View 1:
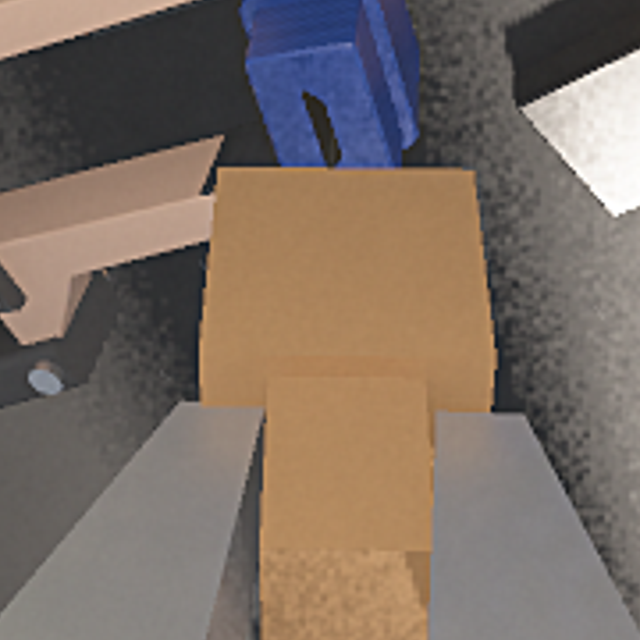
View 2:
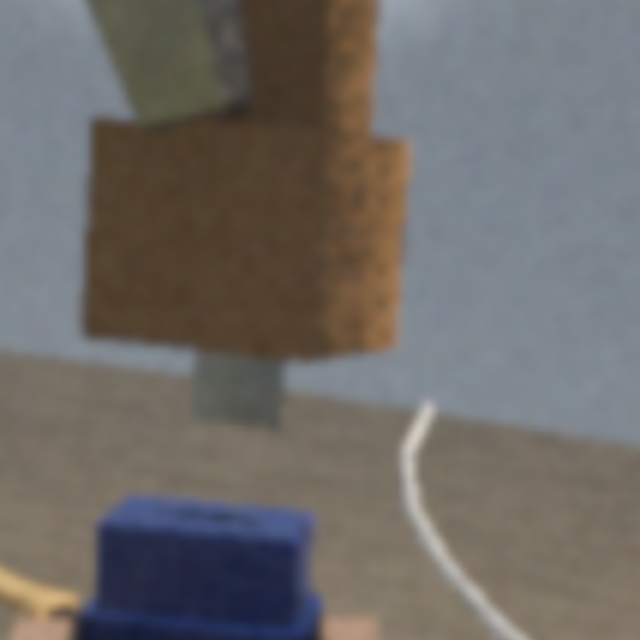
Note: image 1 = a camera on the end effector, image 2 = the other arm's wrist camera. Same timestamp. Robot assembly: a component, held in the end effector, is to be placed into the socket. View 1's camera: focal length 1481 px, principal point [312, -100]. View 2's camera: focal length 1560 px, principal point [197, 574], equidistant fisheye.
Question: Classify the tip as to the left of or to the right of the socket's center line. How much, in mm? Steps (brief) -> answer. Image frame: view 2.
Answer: Tip at [237, 423], socket at [207, 515]
Gap along the axis ≈ 9.0 mm
Pushed straight in, it lands at [233, 513]
Its miss has a component of 26.0 px right
Scale that way ≈ 10.2 px/mm
Offset = 26.0 / 10.2 = 2.5 mm
So: right, 2.5 mm
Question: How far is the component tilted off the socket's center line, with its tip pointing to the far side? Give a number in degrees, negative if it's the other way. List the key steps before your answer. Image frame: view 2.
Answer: If it were straight, the component would be seen about 78° from end-on
It's seen about 82° from end-on
Its back end leans 82 - 78 = 4° to the far side, so its tip points to the near side
So: -4
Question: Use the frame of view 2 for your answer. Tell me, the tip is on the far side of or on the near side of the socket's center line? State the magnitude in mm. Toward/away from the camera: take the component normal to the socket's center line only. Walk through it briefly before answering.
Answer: View 2: tip at [237, 423], socket at [207, 515]
View 1: tip at [343, 208], socket at [324, 131]
Let g be the gap along the axis, d the offset away from view 2's camera, and s the offset to the right in view 2
s ≈ 2.5 mm
In view 2 it looks 9.1 mm out along the axis: 0.96 g + 0.26 d = 9.1
In view 1 it looks 2.5 mm across the axis (right is positive): 0.86 d + 0.51 s = 2.5
Solving: g = 9.1 mm, d = 1.4 mm
So: far side, 1.4 mm
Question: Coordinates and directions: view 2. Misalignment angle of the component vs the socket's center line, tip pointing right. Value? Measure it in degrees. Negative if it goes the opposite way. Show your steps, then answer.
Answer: Tip at [237, 423]
30 mm back along its center line: [257, 114]
If it were straight, that would be at [250, 113]
The difference has a component of 6.5 px right
At about 10.61 px/mm, that's 6.5 / 10.61 = 0.6 mm
Its back end leans asin(0.6 / 30) = 1° that way, so its tip points left
So: -1
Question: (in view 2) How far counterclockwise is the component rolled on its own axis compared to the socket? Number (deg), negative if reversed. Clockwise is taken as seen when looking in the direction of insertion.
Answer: -15
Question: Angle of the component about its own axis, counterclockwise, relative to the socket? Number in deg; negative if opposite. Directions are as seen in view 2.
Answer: -15
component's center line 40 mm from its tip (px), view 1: [345, 596]
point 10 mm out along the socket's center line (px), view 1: [316, 200]
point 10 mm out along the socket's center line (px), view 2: [211, 415]
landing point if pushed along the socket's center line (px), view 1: [348, 145]
